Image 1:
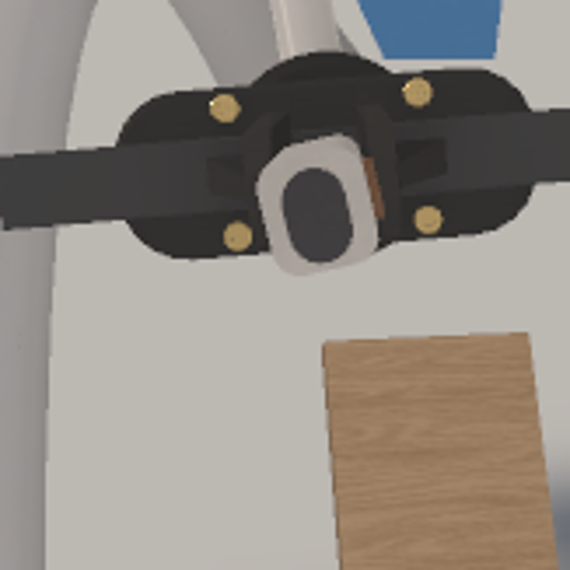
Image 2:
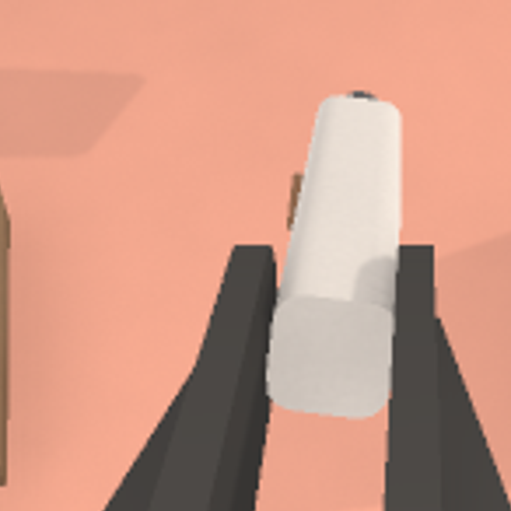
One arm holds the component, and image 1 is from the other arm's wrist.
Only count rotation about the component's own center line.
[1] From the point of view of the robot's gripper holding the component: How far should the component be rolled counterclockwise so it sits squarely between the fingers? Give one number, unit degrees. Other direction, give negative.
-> 8
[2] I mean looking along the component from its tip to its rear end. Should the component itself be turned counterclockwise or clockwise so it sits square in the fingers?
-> clockwise
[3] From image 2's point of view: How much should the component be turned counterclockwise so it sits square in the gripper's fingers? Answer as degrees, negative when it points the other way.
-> 8
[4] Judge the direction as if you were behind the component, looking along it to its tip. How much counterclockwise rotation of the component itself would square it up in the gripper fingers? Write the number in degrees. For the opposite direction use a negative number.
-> 8
